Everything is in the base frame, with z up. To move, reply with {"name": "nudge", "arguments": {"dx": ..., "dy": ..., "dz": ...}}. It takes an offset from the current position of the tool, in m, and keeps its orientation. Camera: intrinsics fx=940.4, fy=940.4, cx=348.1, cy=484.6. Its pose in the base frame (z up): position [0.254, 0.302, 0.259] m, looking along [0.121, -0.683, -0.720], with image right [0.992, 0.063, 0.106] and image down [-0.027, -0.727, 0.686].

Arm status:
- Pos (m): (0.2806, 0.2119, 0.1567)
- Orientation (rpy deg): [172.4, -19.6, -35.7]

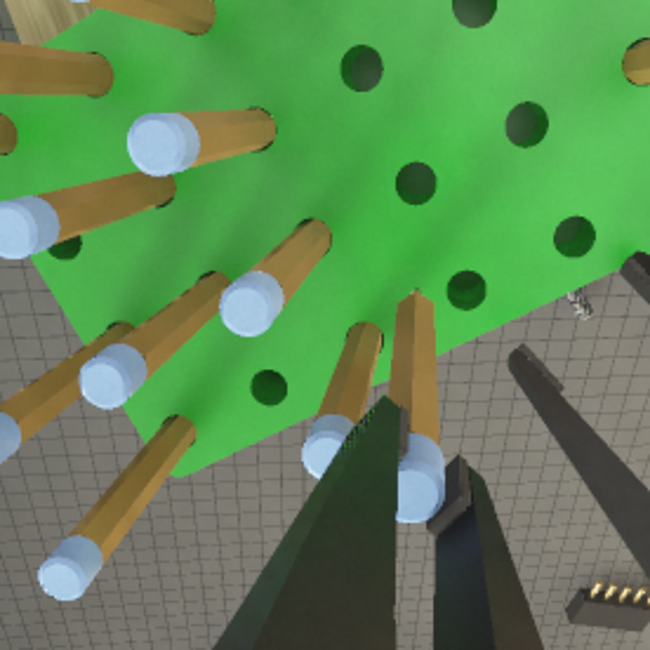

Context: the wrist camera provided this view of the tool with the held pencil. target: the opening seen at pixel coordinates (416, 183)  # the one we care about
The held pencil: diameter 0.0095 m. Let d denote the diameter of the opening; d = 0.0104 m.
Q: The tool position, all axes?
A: (0.2806, 0.2119, 0.1567)

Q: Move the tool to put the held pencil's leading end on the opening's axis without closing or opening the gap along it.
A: {"name": "nudge", "arguments": {"dx": -0.0015, "dy": 0.0223, "dz": -0.0089}}
